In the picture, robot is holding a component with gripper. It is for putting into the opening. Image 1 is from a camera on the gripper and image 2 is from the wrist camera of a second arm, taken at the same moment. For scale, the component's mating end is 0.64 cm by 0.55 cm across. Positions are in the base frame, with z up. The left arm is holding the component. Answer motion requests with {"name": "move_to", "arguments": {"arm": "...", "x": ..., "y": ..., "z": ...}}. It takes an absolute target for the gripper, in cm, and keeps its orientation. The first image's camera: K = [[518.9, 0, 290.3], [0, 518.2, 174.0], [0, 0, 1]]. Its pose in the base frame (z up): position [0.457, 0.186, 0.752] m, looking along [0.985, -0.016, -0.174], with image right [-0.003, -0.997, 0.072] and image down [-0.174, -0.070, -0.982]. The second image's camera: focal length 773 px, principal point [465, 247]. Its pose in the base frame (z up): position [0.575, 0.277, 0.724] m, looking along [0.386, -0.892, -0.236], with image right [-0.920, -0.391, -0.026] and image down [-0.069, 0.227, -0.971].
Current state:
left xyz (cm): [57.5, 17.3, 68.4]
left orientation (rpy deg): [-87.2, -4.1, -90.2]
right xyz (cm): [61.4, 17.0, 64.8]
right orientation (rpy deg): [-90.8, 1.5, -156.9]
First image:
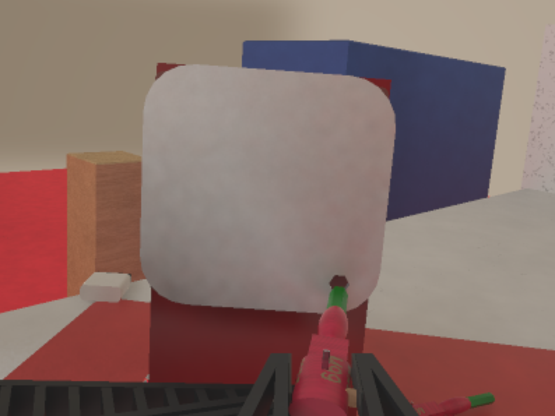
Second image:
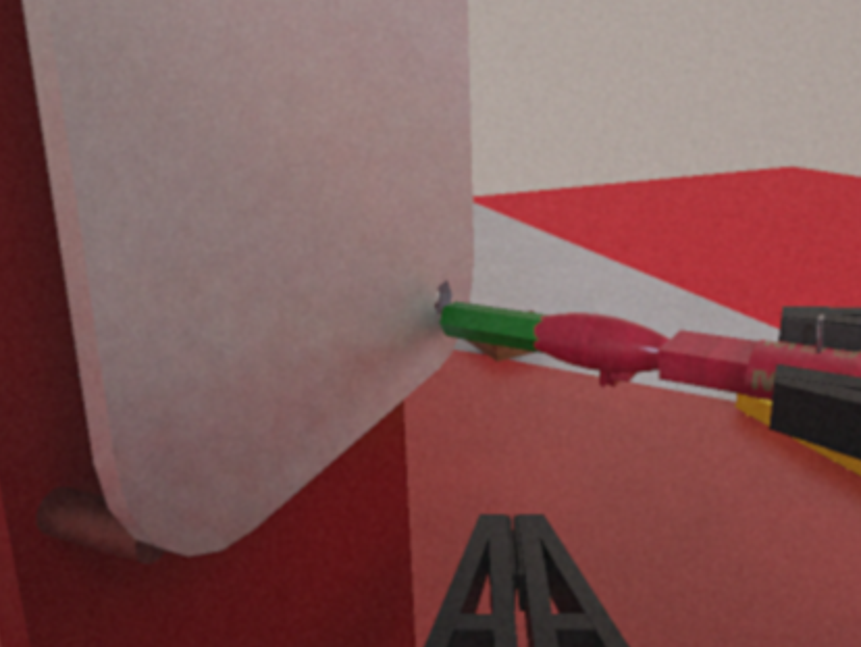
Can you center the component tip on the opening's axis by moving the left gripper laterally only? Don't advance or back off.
{"name": "move_to", "arguments": {"arm": "left", "x": 57.5, "y": 17.3, "z": 68.7}}
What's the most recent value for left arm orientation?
[-87.2, -4.1, -90.2]
